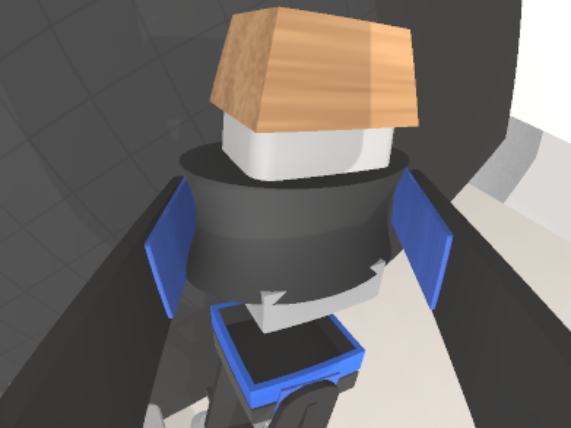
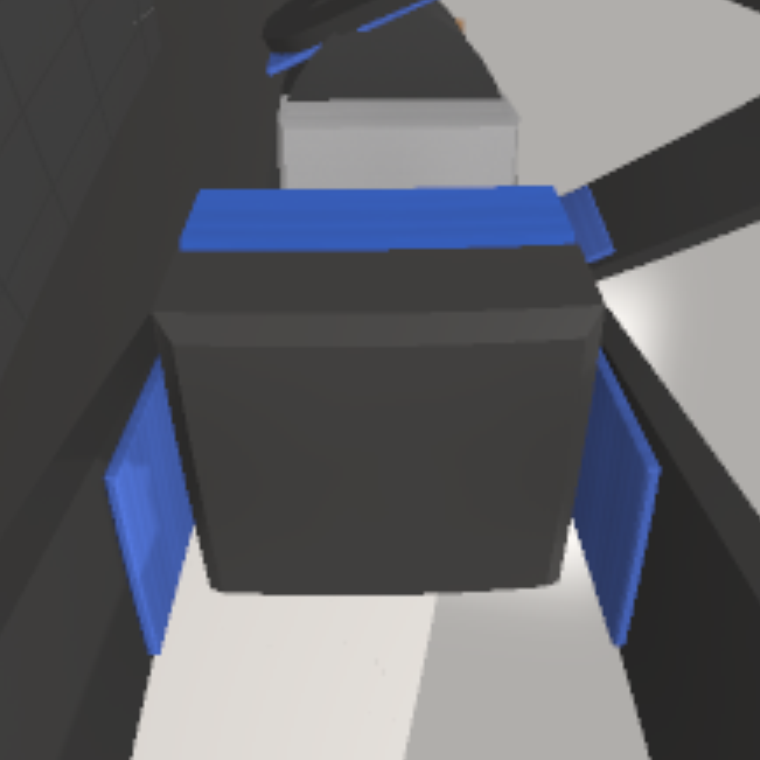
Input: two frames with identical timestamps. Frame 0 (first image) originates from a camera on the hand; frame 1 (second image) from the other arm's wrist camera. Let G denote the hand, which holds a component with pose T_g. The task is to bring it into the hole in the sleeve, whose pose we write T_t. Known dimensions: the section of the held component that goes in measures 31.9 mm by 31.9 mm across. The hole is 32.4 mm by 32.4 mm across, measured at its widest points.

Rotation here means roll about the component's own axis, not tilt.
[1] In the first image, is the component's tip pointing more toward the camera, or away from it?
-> away
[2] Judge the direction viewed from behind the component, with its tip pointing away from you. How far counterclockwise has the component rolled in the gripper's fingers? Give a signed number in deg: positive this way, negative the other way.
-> 27.5
